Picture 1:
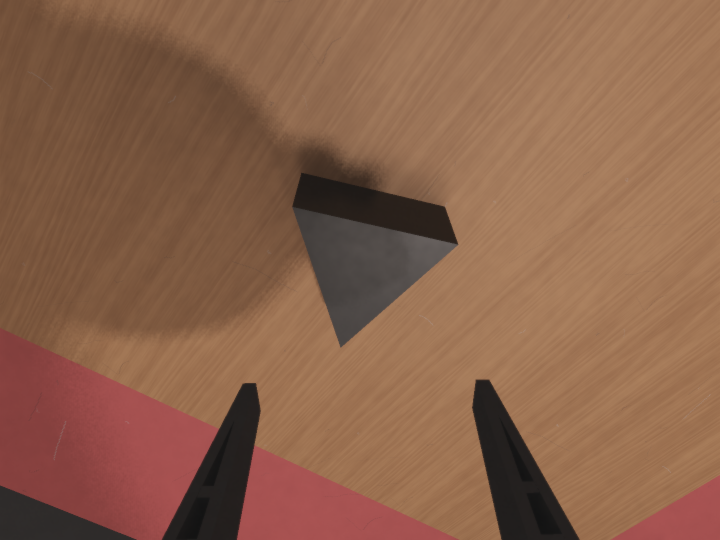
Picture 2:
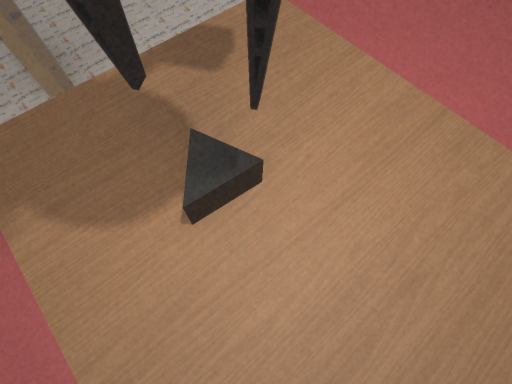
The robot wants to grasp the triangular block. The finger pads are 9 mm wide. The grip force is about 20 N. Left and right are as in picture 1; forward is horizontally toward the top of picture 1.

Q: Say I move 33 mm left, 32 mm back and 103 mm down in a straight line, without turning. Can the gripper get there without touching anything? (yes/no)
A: no
